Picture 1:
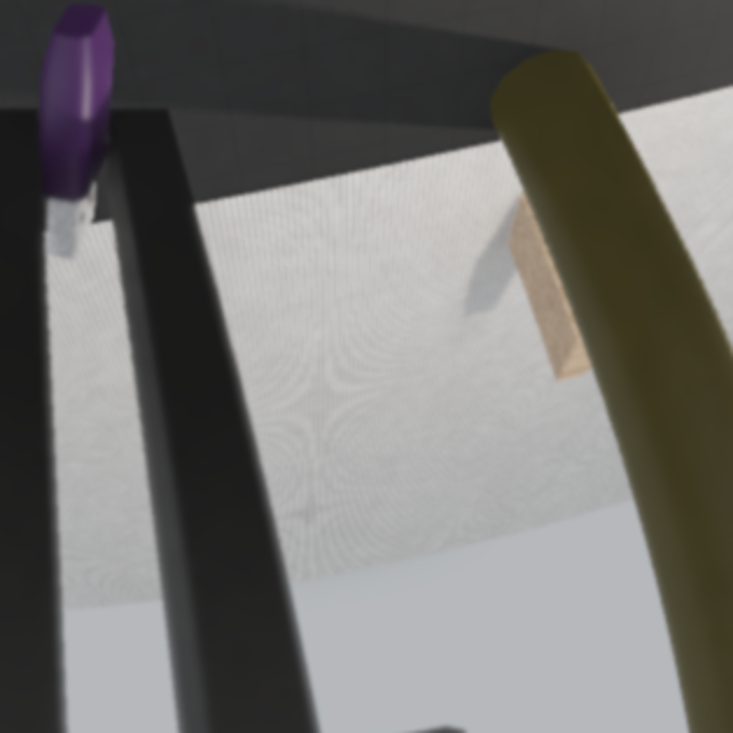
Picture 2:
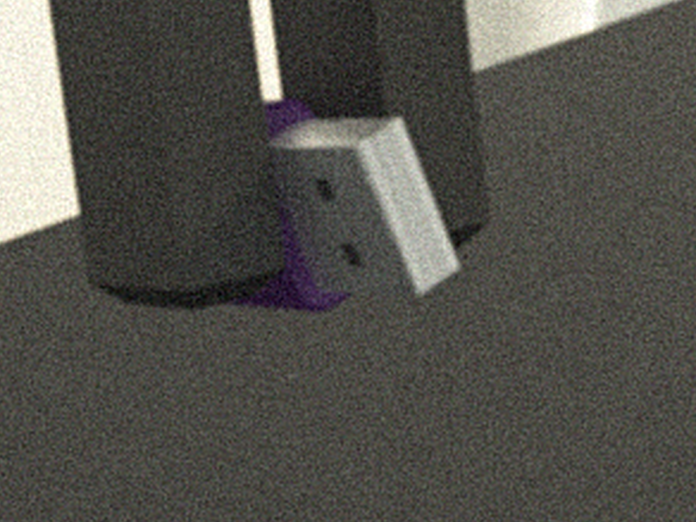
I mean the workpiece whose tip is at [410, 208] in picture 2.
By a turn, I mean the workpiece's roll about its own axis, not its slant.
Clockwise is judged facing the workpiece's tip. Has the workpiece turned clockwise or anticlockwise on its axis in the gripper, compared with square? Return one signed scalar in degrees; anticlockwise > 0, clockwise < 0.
18
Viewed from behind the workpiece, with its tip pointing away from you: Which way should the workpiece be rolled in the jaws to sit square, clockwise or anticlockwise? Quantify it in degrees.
18° anticlockwise
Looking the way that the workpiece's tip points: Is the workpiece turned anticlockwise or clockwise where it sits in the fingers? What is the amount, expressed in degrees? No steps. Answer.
18° clockwise
